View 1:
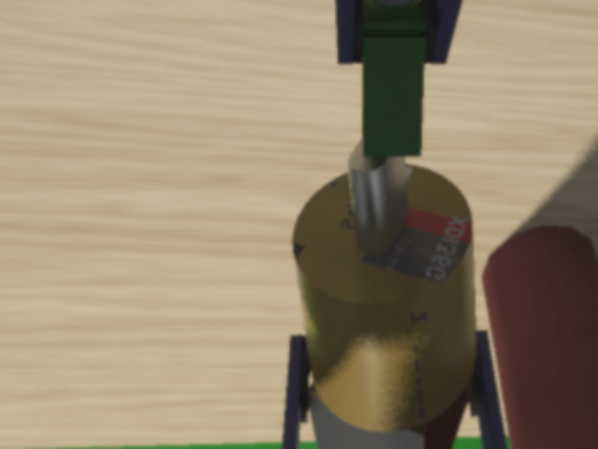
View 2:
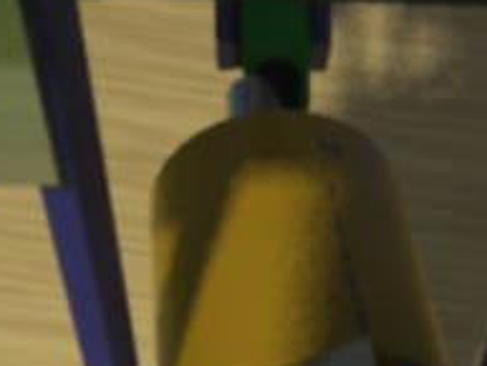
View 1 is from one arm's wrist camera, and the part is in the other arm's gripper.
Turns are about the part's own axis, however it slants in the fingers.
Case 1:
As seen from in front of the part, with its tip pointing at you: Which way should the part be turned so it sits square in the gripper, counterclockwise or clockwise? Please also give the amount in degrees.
25° counterclockwise
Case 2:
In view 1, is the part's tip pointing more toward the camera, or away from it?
toward
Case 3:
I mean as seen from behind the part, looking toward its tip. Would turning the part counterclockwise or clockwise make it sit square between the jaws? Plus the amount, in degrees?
25° clockwise
